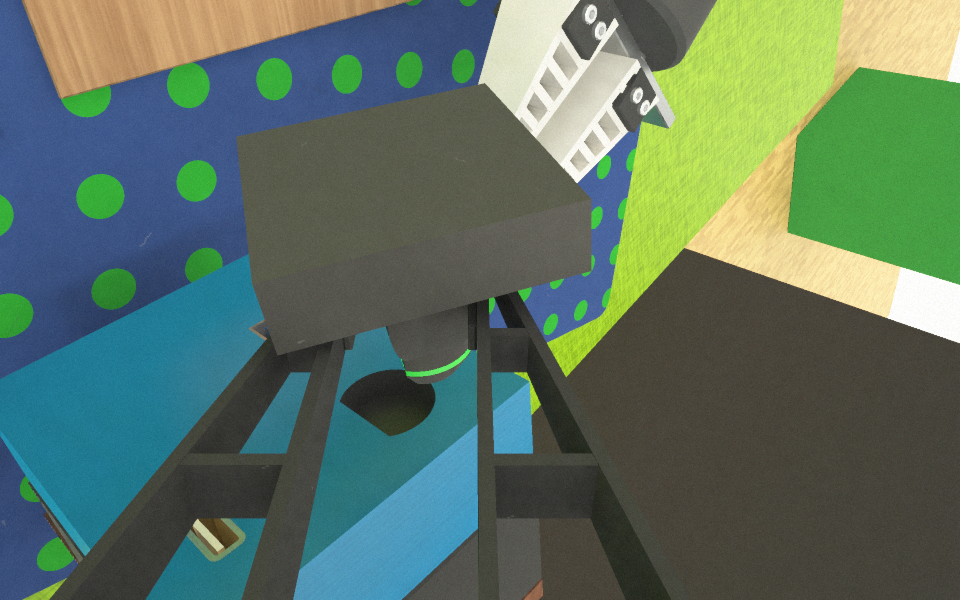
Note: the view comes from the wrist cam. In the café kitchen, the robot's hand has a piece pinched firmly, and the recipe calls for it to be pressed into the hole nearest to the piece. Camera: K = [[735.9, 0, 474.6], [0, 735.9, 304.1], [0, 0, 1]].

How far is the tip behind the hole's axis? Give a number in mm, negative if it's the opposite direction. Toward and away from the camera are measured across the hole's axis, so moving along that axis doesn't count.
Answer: -10
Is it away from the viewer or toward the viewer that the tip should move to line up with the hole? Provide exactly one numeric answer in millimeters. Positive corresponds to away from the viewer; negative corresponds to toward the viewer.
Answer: 10
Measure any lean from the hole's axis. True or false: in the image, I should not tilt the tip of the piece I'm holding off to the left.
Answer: False
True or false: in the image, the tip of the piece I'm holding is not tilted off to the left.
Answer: True
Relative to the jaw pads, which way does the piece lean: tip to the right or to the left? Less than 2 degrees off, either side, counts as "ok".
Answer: right
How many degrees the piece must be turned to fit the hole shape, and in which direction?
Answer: 30° counterclockwise
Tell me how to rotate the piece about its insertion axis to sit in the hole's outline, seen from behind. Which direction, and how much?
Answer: Counterclockwise, 30 degrees
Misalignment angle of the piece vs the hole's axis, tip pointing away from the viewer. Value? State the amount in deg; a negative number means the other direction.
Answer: 2
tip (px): (428, 361)
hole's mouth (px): (386, 401)
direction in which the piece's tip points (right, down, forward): [0.10, 0.79, 0.61]
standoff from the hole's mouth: 17 mm
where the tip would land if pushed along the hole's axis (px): (438, 423)
